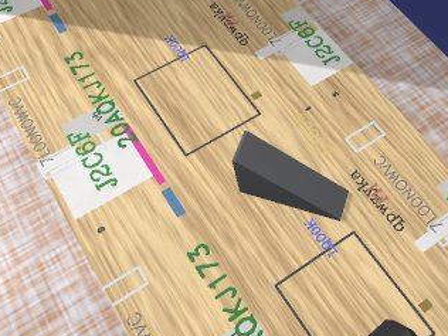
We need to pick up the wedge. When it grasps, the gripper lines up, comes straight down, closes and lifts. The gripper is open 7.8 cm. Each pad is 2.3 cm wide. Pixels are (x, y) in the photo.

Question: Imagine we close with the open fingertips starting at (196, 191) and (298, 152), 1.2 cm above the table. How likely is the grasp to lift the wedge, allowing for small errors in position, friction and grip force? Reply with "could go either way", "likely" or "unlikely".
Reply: could go either way
